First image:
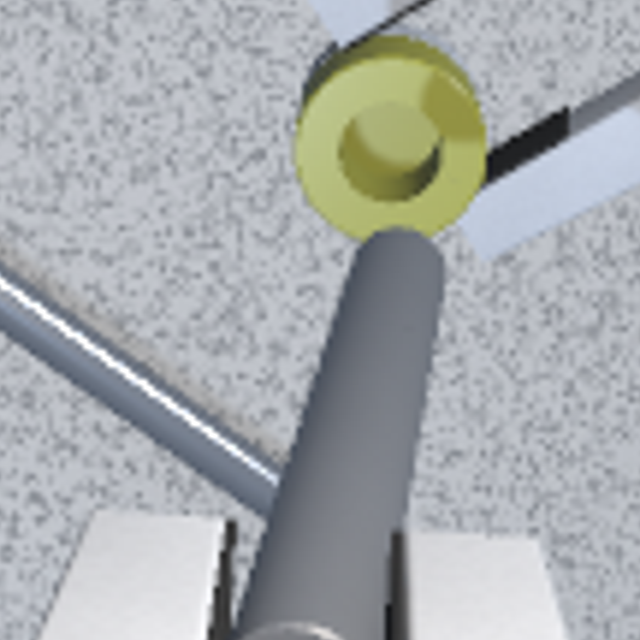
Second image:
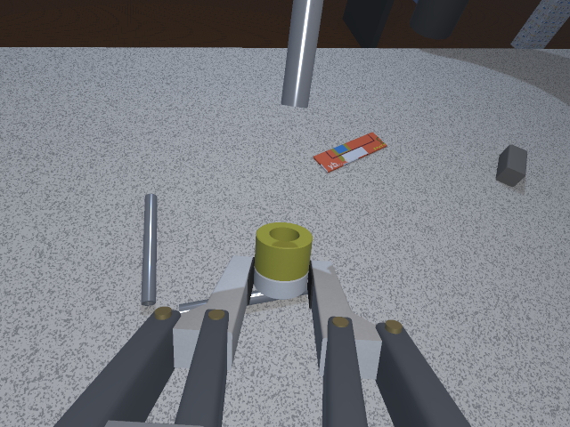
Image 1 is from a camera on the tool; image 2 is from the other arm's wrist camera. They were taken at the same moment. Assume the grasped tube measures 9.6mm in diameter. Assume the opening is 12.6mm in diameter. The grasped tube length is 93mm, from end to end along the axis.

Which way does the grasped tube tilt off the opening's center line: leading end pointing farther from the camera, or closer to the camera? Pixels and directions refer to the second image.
Closer

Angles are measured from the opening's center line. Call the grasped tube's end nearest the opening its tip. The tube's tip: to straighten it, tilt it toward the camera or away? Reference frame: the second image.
Away, by 4°.

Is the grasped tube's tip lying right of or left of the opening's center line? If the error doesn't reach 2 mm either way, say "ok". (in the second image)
ok
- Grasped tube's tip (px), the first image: (398, 273)
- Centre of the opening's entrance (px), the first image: (390, 152)
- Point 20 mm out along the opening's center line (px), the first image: (391, 193)
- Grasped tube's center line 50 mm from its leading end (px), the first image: (355, 448)
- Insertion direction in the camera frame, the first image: [0.01, -0.27, 0.96]
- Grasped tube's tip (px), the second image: (294, 106)
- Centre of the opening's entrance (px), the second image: (284, 234)
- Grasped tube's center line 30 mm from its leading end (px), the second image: (307, 9)
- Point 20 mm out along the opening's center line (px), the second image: (288, 188)
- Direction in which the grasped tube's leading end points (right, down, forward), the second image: [-0.13, 0.93, 0.34]
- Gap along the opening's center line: 50.9 mm
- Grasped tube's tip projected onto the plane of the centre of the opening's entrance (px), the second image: (283, 234)
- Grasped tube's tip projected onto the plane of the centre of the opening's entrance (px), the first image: (393, 156)
